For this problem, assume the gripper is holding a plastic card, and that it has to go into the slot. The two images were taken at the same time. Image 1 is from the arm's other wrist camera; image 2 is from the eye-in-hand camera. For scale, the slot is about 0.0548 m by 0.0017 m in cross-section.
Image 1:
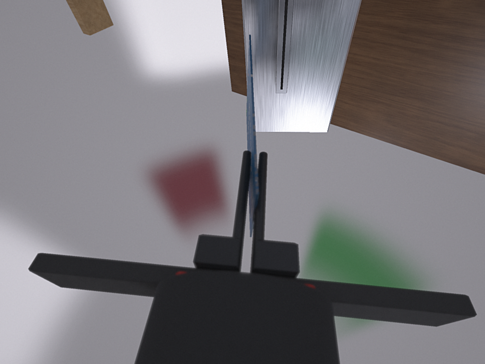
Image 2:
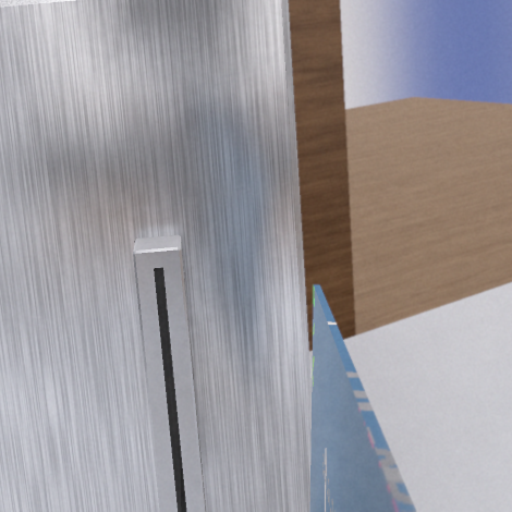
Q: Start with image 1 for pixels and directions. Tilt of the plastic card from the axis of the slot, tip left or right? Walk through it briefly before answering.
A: Tip at (248, 79)
50 mm back along its center line: (250, 150)
If it were straight, that would be at (239, 137)
The difference has a component of 10.6 px right
At about 2.09 px/mm, that's 10.6 / 2.09 = 5.1 mm
Its tail end leans asin(5.1 / 50) = 6° that way, so its tip points left
So: left

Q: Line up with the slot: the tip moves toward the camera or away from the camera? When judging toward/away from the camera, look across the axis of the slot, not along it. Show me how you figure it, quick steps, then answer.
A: Image 1: tip at (248, 79), slot at (283, 50)
Image 2: tip at (313, 472), slot at (172, 415)
Let g be the gap along the axis, d the offset away from image 1's camera, and s the offset to the right in image 1
s ≈ -20.5 mm
In image 1 it looks 13.2 mm out along the axis: 0.41 g + 0.91 d + 0.13 s = 13.2
In image 2 it looks 7.8 mm out along the axis: 0.46 g - 0.89 d + 0.03 s = 7.8
Solving: g = 27.8 mm, d = 4.9 mm
So: toward

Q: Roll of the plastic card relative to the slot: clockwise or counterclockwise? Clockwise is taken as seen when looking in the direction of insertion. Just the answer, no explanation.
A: clockwise

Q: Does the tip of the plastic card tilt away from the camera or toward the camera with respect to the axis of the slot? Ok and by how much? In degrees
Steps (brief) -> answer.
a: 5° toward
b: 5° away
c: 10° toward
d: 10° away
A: If it were straight, the plastic card would be seen about 30° from end-on
It's seen about 40° from end-on
Its tail end leans 40 - 30 = 10° away from the camera, so its tip points toward the camera
So: c
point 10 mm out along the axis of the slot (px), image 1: (283, 57)
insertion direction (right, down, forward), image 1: [0.09, -0.78, 0.61]
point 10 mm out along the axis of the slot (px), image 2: (172, 443)
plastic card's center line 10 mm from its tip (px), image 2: (317, 499)
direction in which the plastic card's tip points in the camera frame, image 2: [0.11, -0.03, 0.99]
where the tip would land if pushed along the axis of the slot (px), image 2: (288, 385)
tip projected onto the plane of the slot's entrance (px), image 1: (251, 57)

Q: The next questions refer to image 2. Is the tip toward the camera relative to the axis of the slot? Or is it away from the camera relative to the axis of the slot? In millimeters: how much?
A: toward, 2.7 mm

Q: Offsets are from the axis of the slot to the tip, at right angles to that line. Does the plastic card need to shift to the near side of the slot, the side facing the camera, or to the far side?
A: far
